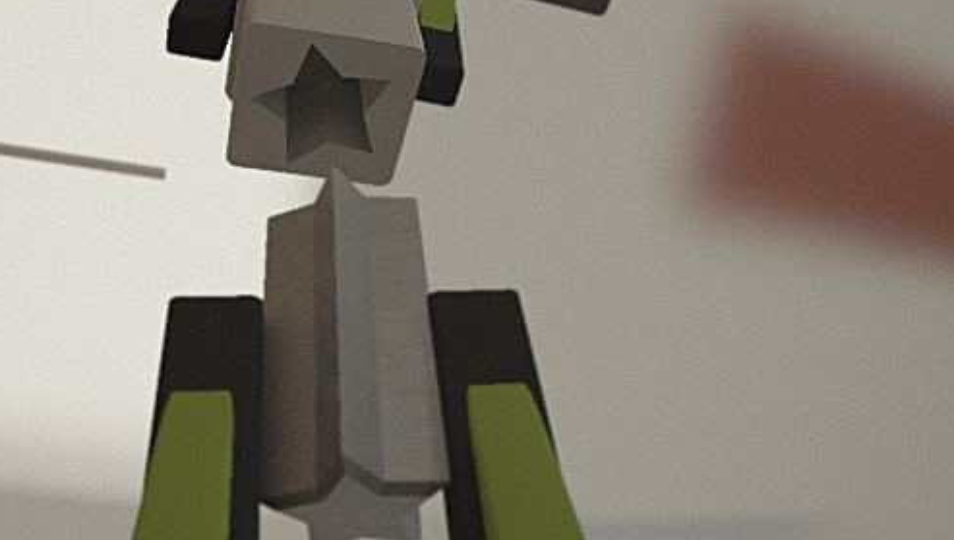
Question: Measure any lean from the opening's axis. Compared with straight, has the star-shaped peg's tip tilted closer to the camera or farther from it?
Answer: Closer to the camera.
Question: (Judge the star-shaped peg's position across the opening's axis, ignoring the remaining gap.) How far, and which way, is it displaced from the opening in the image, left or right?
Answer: 2.2 mm right
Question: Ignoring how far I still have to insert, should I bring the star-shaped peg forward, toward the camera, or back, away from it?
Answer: I should bring it back.
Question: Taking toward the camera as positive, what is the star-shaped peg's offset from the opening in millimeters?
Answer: 1.5 mm
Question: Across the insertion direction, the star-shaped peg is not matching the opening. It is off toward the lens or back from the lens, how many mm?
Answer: Toward the lens, 1.5 mm.
